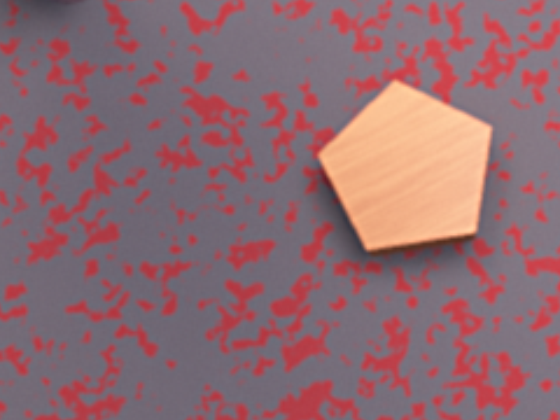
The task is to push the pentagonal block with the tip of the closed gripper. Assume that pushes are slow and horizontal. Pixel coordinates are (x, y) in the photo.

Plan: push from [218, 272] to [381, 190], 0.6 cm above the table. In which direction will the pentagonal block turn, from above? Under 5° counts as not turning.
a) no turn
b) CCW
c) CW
a
